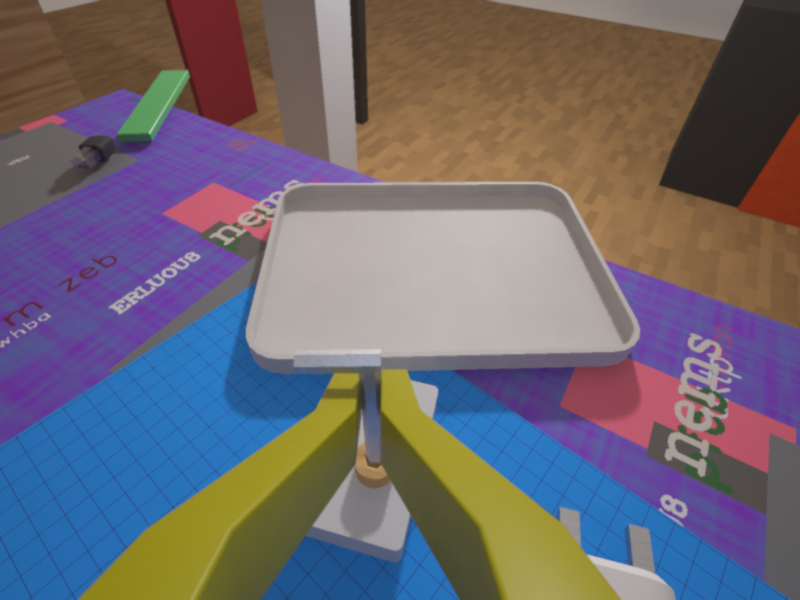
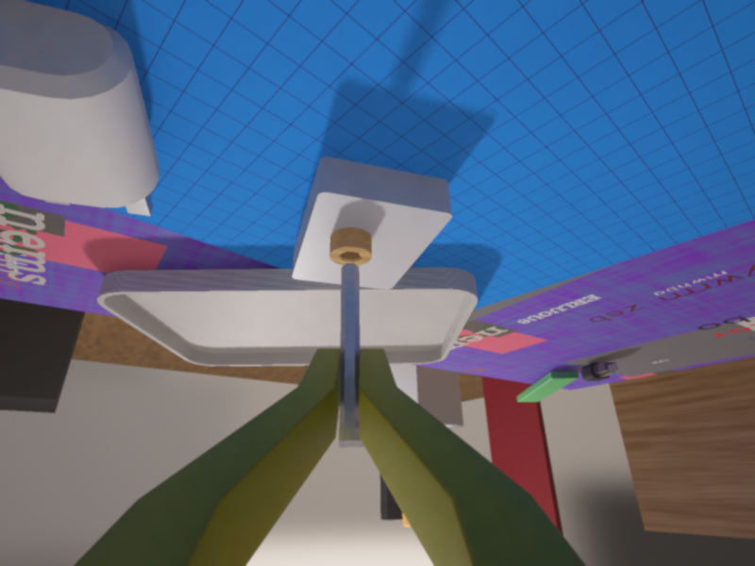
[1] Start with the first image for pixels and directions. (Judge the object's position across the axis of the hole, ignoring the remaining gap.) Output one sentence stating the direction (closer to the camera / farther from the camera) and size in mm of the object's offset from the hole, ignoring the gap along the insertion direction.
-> The object is 0.7 mm closer to the camera.
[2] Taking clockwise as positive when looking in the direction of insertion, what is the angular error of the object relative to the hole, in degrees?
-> -16°
